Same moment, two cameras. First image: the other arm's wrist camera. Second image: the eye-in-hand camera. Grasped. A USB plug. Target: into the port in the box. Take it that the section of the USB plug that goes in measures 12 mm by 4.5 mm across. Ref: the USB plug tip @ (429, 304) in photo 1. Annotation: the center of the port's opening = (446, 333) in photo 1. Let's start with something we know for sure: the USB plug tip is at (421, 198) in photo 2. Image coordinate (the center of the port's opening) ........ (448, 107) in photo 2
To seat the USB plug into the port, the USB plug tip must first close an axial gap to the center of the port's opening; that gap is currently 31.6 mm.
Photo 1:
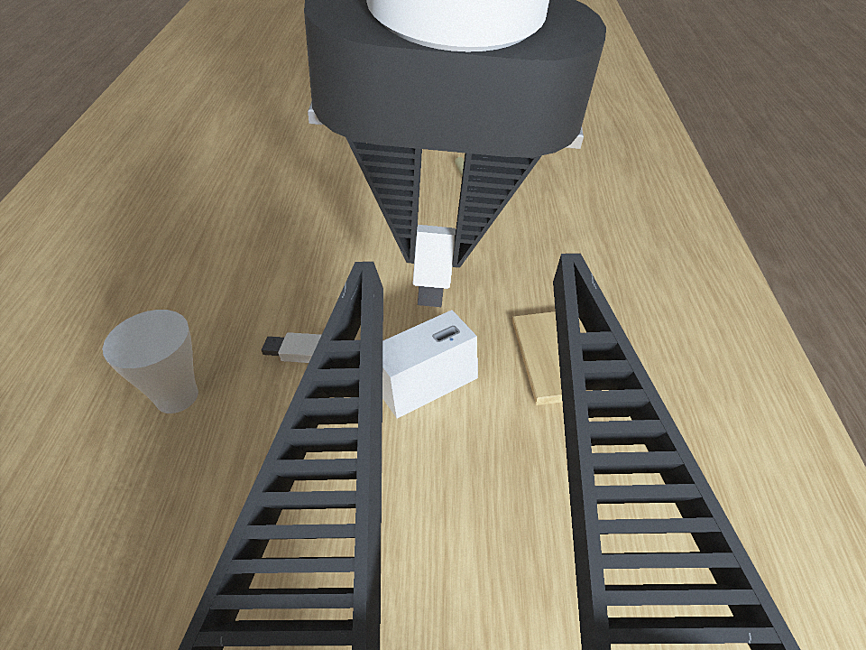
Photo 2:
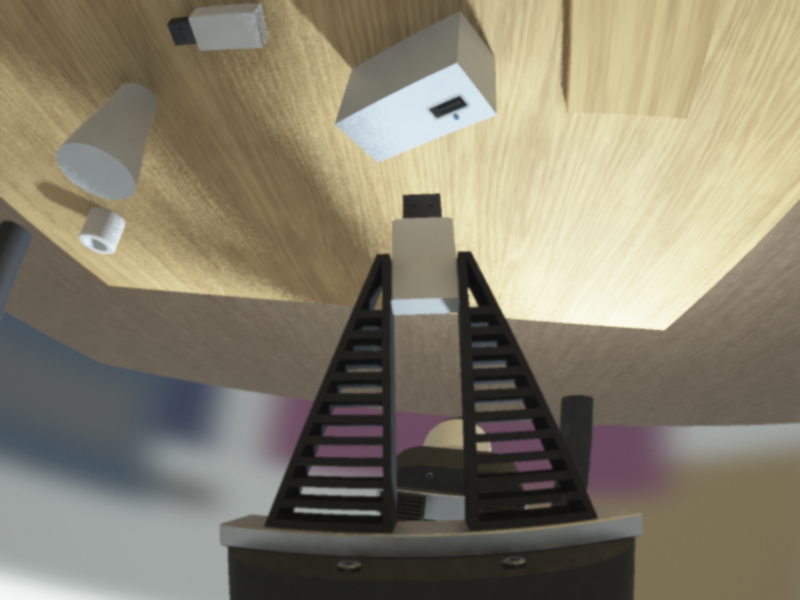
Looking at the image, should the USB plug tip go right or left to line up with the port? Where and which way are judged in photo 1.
Right

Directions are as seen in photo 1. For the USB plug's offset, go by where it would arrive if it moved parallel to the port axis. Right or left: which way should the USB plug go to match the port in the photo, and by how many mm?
Right, 7.3 mm

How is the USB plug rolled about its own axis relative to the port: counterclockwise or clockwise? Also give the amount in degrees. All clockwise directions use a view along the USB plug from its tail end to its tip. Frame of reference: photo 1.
Clockwise, 33°

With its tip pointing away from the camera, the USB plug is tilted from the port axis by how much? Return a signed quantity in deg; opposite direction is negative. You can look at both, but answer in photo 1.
-9

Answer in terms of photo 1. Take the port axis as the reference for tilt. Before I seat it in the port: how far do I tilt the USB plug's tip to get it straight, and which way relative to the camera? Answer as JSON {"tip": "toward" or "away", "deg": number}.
{"tip": "away", "deg": 9}

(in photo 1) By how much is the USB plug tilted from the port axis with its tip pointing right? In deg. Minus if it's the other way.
-8

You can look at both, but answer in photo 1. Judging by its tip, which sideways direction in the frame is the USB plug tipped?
Left

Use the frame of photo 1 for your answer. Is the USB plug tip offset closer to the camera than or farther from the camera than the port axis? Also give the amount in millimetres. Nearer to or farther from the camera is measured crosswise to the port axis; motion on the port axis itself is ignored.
Closer, 10.4 mm

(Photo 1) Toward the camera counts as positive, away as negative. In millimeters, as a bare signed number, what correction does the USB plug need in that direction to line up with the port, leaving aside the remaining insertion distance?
-10.4
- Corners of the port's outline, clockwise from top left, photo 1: (433, 335), (453, 326), (458, 331), (438, 341)
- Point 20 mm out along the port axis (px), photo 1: (444, 306)
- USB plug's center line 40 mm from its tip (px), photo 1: (436, 231)
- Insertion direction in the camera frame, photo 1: [0.06, 0.72, 0.69]
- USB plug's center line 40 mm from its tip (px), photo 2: (425, 304)
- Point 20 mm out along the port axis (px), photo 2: (444, 149)
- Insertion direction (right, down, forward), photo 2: [0.12, -0.91, 0.39]
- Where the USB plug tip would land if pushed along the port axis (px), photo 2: (430, 128)
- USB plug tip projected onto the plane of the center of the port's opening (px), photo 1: (433, 348)

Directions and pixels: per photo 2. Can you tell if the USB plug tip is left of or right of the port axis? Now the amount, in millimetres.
Left, 5.4 mm

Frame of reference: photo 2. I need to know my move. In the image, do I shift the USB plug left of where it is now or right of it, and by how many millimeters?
Right of it, 5.4 mm

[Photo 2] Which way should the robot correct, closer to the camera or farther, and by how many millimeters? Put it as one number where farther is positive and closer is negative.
-11.5 mm

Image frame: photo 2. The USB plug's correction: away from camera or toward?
Toward the camera.

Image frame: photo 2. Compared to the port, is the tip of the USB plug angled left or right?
Left.
